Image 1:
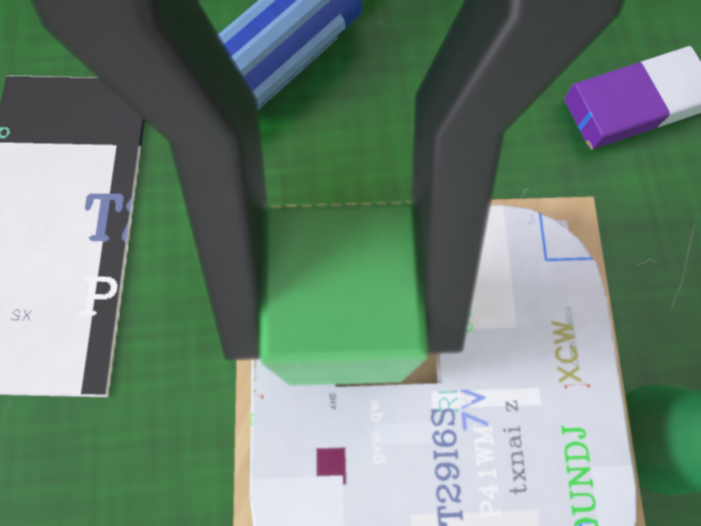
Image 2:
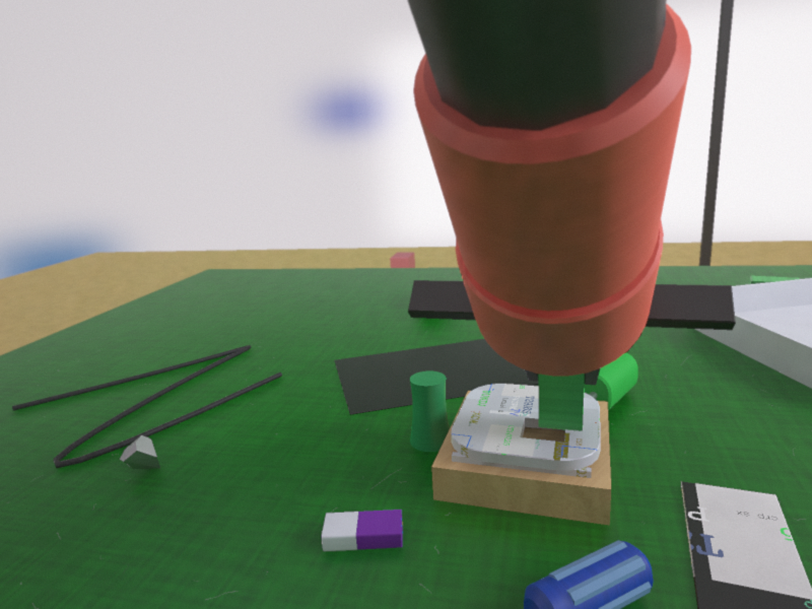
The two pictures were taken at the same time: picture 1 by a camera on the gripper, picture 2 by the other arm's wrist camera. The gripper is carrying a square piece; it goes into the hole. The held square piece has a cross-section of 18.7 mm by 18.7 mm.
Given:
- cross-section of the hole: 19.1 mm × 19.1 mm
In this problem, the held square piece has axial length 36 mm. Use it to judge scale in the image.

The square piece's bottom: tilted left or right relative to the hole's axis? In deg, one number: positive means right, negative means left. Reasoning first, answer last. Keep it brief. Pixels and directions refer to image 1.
Bottom at (343, 329)
30 mm back along its center line: (342, 290)
If it were straight, that would be at (342, 290)
The difference has a component of 0.0 px right
At about 8.0 px/mm, that's 0.0 / 8.0 = 0.0 mm
Its top leans asin(0.0 / 30) = 0° that way
Final answer: 0

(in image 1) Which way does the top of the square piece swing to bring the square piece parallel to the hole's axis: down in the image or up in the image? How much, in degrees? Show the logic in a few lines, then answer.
Bottom at (343, 329)
30 mm back along its center line: (342, 290)
If it were straight, that would be at (342, 290)
The difference has a component of 0.0 px down in the image
At about 7.8 px/mm, that's 0.0 / 7.8 = 0.0 mm
Its top leans asin(0.0 / 30) = 0° that way
Final answer: 0°

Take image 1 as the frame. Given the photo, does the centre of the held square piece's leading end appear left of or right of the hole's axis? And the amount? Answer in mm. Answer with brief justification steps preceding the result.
Bottom at (343, 329), hole at (386, 332)
Gap along the axis ≈ 5.4 mm
Pushed straight in, it lands at (343, 334)
Its miss has a component of 42.3 px left
Scale that way ≈ 5.46 px/mm
Offset = 42.3 / 5.46 = 7.7 mm
Final answer: left, 7.7 mm

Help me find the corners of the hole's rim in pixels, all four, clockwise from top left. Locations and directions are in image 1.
(332, 283), (434, 279), (442, 383), (335, 387)

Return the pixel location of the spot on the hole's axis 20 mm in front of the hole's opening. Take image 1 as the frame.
(394, 310)

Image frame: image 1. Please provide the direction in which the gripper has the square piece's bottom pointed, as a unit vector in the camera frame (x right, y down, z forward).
[-0.01, 0.27, 0.96]

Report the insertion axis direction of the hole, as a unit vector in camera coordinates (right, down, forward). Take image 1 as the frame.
[-0.01, 0.27, 0.96]

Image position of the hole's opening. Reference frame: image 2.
(543, 429)

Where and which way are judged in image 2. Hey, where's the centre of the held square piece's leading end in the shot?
(561, 420)

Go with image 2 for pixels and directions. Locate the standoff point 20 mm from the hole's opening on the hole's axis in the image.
(543, 389)

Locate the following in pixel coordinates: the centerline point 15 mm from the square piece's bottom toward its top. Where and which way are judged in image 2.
(561, 389)

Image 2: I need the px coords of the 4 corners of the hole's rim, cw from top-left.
(524, 417), (566, 421), (564, 442), (519, 437)

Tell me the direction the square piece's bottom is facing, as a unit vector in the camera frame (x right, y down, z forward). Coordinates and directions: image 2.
[0.07, 0.96, 0.28]

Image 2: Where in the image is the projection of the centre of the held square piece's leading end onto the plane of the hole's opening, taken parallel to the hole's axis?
(561, 430)
